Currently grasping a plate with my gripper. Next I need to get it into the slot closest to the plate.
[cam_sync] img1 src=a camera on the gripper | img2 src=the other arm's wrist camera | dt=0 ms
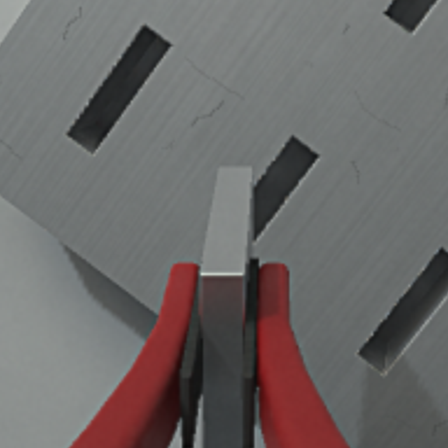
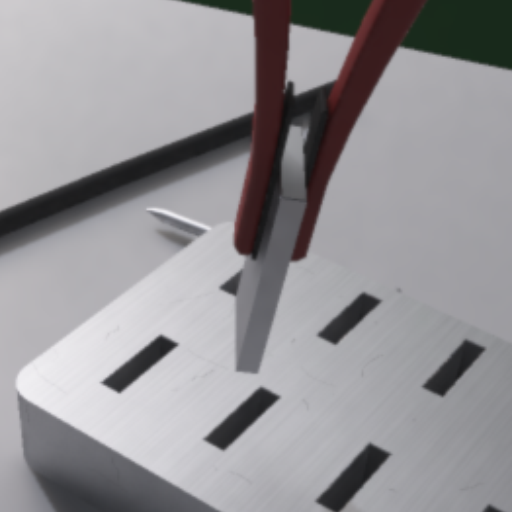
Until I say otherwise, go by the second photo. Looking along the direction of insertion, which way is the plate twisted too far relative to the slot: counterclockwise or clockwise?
counterclockwise

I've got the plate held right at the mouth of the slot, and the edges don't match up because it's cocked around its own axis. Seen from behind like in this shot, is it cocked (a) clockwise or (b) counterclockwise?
b

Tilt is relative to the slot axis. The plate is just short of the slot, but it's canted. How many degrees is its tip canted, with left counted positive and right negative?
+7°

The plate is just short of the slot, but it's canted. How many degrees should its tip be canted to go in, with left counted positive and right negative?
-7°

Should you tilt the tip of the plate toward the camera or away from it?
toward

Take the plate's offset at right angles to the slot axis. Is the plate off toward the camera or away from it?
toward

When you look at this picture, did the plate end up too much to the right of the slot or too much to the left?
left

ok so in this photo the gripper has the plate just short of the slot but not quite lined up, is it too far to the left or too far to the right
too far to the left
